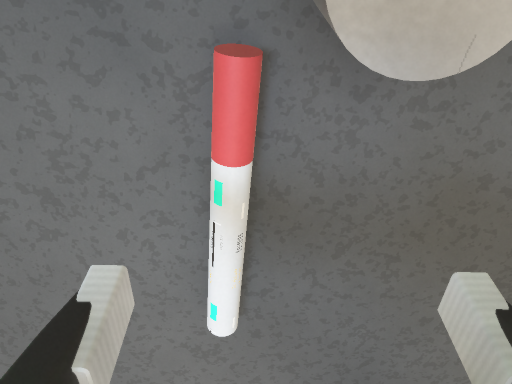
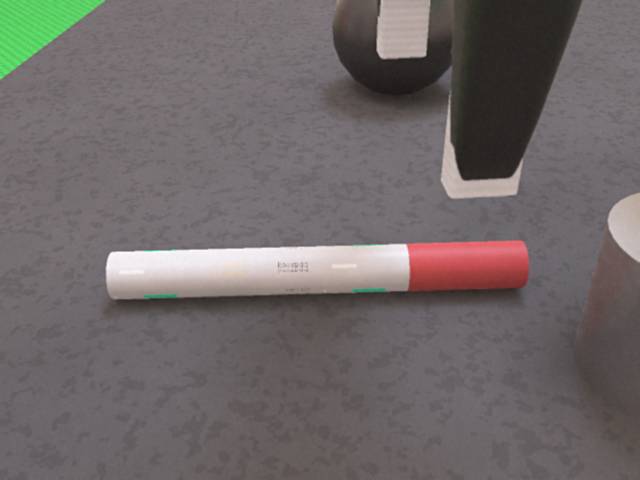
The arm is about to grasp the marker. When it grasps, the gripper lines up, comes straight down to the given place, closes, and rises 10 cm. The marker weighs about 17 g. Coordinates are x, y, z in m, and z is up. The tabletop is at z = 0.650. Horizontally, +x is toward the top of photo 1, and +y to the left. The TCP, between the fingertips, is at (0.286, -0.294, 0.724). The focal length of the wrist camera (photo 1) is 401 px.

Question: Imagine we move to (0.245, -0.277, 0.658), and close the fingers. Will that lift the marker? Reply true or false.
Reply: true

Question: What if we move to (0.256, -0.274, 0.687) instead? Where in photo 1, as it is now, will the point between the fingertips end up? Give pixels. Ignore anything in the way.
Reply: (222, 268)

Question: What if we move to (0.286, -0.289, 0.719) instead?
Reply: (266, 274)
